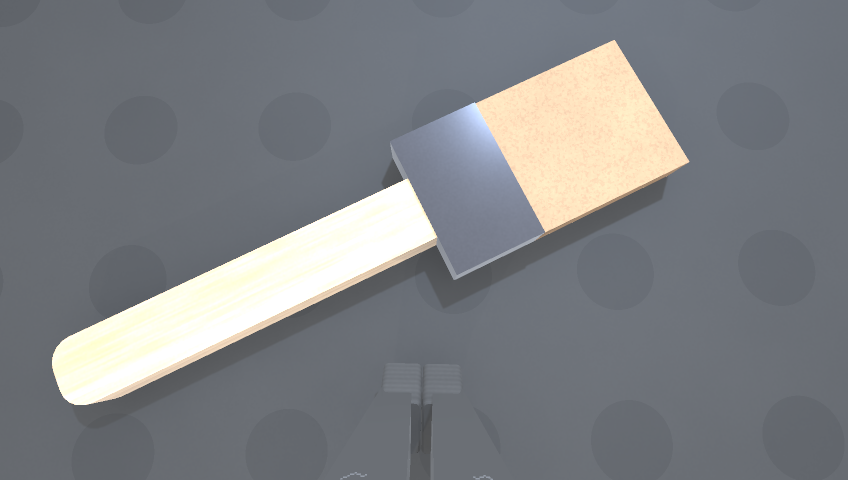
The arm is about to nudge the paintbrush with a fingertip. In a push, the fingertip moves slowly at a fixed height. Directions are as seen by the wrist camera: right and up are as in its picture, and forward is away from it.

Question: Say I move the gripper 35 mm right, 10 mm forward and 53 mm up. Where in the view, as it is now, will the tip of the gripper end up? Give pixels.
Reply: (547, 186)

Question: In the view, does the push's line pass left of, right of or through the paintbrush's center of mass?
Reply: Right of it

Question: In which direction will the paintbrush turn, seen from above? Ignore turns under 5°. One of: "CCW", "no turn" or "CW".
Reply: CCW
